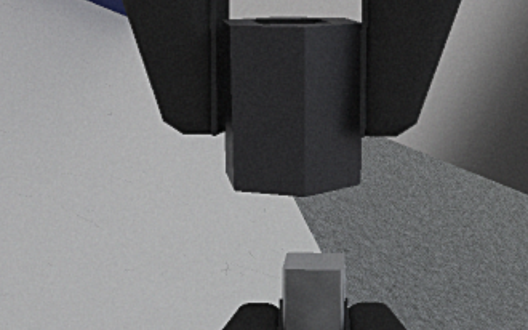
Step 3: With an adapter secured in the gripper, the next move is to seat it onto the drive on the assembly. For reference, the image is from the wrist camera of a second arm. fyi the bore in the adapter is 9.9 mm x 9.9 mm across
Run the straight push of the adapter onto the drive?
Not yet. Tilt the adapter's rear end 3 deg further from the camera, pivoting on its leading end. Turn it 14 deg clockwise, as seen from its rear end. Move the adapter 3.5 mm to the right and 8.9 mm further from the camera. Then guide it straight on.
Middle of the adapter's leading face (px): (291, 179)
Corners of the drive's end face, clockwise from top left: (287, 252), (345, 253), (343, 270), (282, 269)
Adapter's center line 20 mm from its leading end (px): (290, 41)
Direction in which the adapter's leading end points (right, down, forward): [0.00, 0.97, 0.24]
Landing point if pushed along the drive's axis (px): (291, 277)
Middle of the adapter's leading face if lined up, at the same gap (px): (314, 168)
